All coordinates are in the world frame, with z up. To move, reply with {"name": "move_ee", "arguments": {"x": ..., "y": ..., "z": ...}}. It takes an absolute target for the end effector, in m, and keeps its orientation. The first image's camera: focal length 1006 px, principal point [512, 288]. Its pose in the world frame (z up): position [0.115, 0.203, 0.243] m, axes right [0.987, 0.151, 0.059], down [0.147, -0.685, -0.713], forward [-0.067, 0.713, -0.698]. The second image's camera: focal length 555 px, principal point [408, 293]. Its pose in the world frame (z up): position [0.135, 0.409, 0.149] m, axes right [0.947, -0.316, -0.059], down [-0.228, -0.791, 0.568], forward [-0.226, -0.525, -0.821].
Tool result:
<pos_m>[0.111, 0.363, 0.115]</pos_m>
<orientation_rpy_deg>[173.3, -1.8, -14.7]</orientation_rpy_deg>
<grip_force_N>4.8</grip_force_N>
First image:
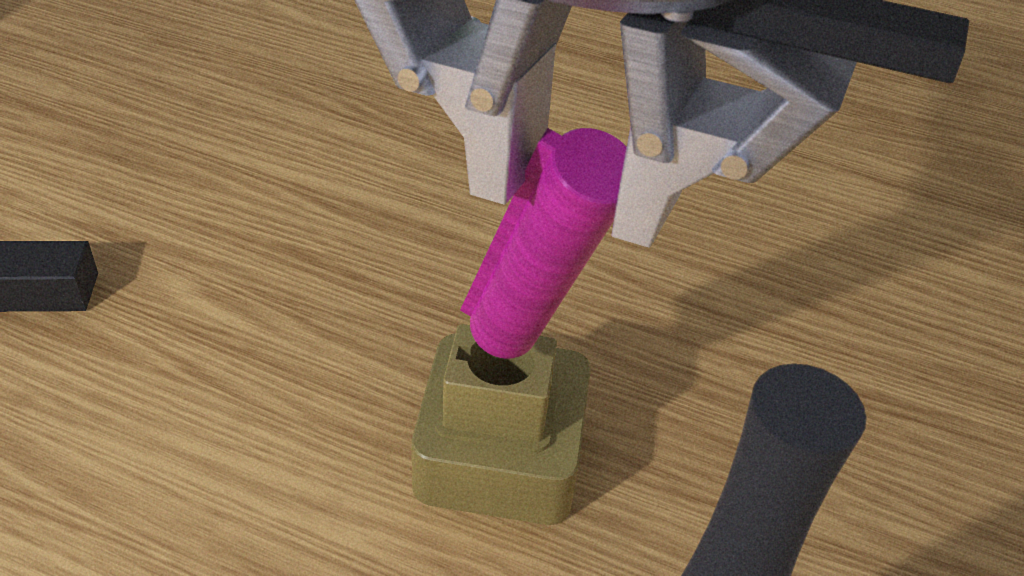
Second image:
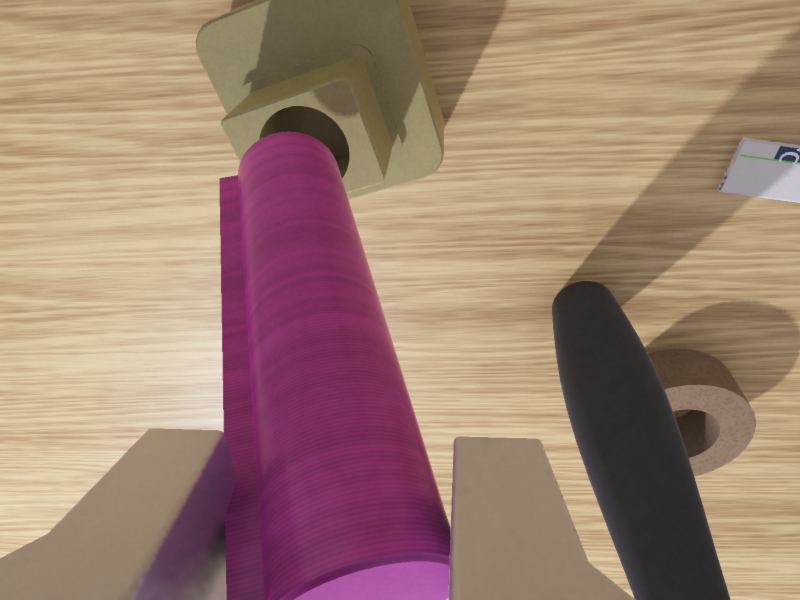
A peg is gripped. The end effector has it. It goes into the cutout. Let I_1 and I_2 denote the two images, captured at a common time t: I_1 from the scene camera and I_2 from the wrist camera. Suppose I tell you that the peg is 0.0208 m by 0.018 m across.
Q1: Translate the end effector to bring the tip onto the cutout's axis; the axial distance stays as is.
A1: {"name": "move_ee", "arguments": {"x": 0.111, "y": 0.363, "z": 0.115}}
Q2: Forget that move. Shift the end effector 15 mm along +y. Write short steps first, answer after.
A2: Now at [0.111, 0.363, 0.115]
Move by [0.000, 0.015, 0.000]
x: 0.111 + 0.000 = 0.111
y: 0.363 + 0.015 = 0.378
z: 0.115 + 0.000 = 0.115
=> {"name": "move_ee", "arguments": {"x": 0.111, "y": 0.378, "z": 0.115}}
